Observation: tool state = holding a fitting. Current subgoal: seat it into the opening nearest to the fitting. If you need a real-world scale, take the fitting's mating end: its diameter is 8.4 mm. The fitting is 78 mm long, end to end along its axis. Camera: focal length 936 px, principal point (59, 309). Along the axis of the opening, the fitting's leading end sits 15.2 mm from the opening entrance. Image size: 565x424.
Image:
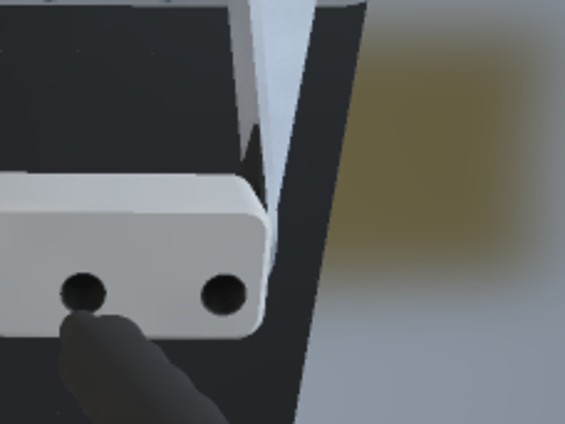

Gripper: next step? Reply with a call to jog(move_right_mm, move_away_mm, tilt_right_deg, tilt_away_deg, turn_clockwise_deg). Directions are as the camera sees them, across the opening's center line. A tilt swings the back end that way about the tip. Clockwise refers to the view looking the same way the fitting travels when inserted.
jog(1.0, -1.0, -20, 0, 0)
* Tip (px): (78, 328)
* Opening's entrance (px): (83, 293)
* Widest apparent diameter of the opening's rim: 42 px
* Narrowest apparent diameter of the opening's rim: 39 px
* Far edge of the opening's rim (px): (83, 313)
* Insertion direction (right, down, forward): [0.02, -0.40, 0.91]
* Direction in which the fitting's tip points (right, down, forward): [-0.32, -0.38, 0.87]
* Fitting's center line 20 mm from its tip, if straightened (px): (78, 376)
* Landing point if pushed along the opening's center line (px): (78, 298)
